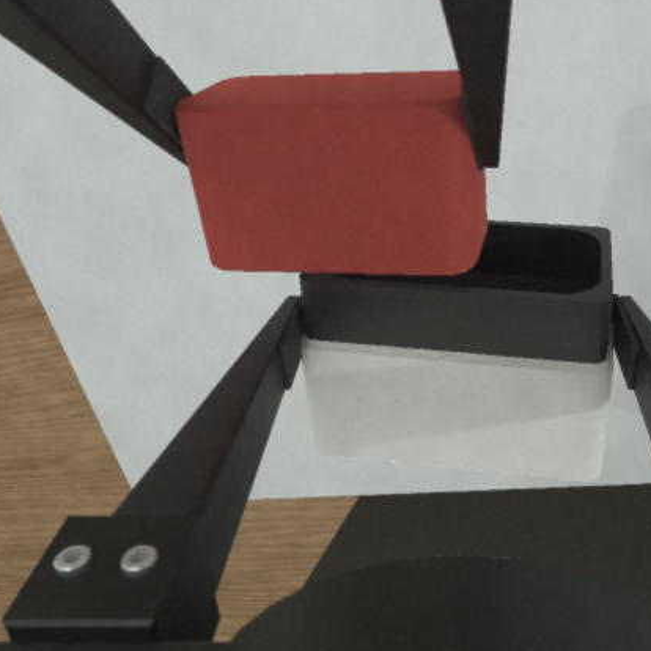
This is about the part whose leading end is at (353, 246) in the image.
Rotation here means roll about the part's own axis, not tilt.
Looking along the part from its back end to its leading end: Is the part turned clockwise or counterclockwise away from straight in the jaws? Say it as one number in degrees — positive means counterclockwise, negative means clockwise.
0
